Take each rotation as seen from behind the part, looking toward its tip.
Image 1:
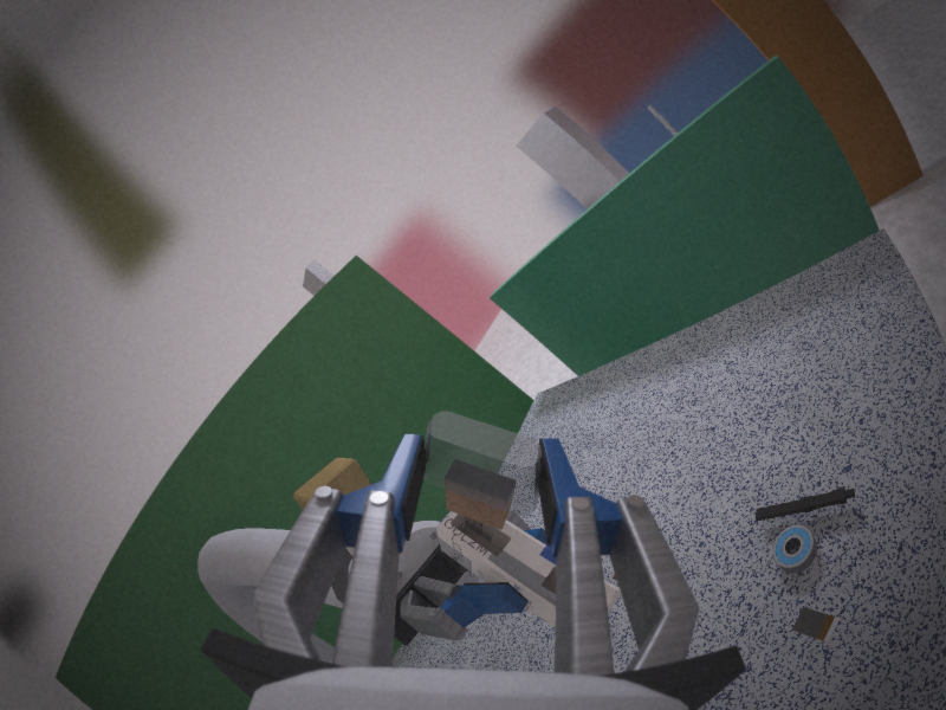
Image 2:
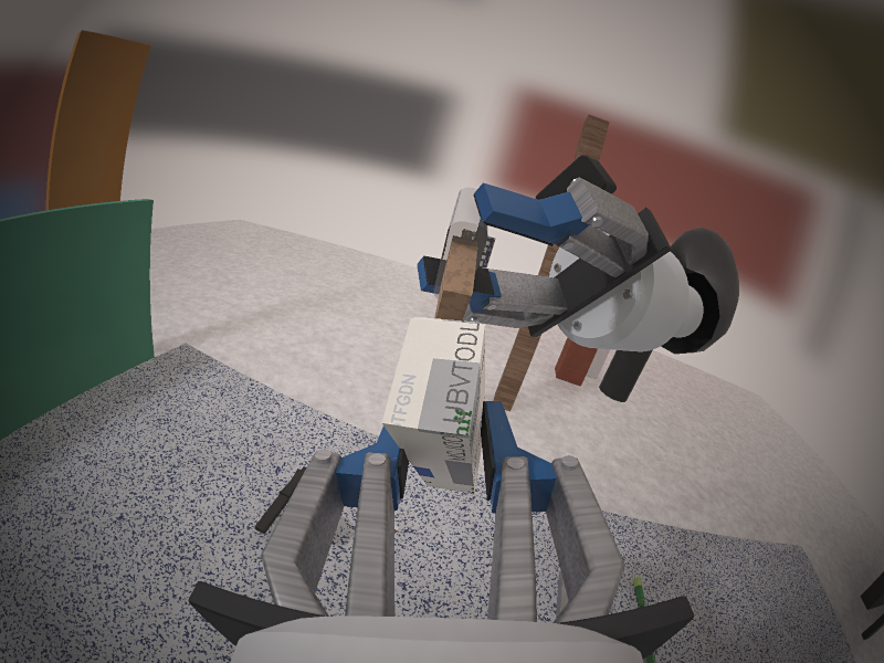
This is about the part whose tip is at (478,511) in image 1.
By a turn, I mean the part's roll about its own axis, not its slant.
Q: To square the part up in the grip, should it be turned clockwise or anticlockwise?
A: Anticlockwise

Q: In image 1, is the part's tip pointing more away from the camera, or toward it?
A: Away
